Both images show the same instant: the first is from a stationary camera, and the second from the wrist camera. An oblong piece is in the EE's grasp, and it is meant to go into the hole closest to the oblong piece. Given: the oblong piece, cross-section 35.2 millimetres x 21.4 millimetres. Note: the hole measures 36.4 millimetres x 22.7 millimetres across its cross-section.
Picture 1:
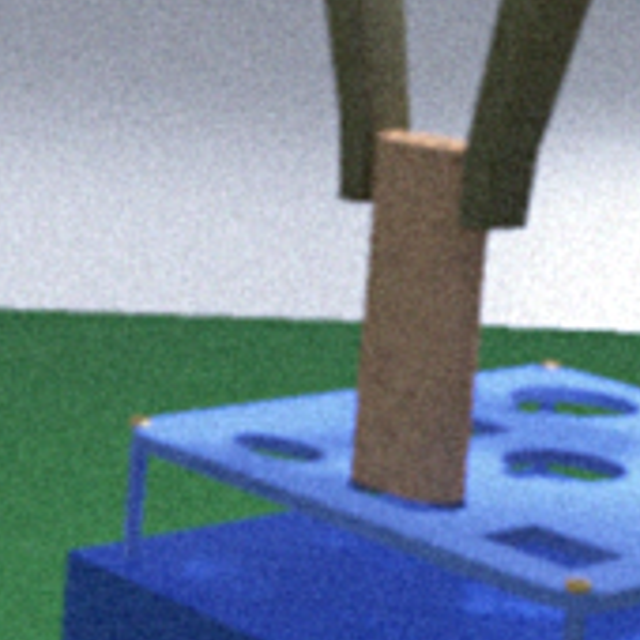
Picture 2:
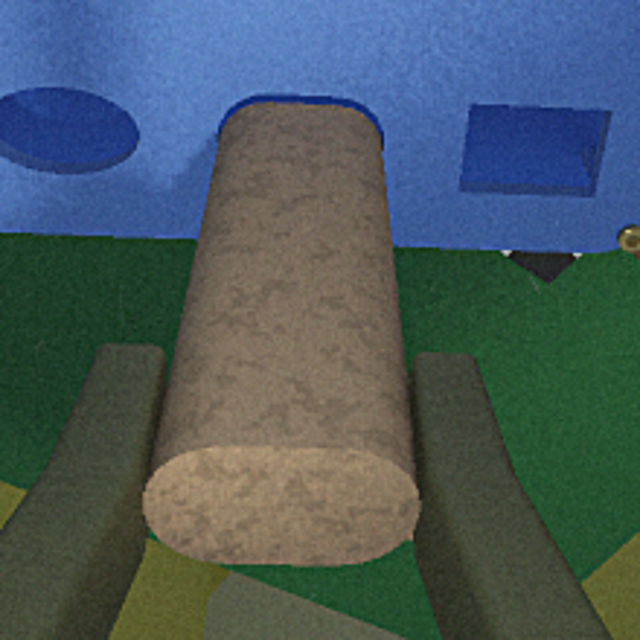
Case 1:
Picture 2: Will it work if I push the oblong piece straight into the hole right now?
Yes. It's lined up and straight, so push it straight in.
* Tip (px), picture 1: (407, 485)
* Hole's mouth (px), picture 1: (406, 493)
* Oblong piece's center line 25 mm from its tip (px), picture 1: (414, 394)
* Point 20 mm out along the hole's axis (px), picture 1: (413, 421)
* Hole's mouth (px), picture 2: (301, 142)
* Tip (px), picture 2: (300, 148)
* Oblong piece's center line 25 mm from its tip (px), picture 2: (297, 212)
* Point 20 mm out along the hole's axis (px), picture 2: (298, 191)
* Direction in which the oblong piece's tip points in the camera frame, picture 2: [-0.03, -0.46, 0.89]
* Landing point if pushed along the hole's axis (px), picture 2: (301, 143)
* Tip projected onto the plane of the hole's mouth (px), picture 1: (406, 493)
